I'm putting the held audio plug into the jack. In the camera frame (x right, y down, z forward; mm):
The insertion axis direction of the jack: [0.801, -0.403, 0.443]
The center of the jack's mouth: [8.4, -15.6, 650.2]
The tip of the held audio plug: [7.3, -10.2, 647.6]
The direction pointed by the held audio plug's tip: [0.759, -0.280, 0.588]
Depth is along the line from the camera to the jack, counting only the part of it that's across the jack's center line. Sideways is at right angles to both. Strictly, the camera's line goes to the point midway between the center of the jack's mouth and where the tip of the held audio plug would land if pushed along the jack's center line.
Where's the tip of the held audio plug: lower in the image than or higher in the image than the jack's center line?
Lower

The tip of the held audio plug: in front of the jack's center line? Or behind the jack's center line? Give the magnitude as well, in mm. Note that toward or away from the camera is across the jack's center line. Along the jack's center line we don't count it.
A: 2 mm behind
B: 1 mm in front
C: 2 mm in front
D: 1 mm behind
B

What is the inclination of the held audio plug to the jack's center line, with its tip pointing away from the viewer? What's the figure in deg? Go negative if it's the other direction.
10

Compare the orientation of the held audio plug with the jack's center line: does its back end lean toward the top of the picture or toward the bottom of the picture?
Up
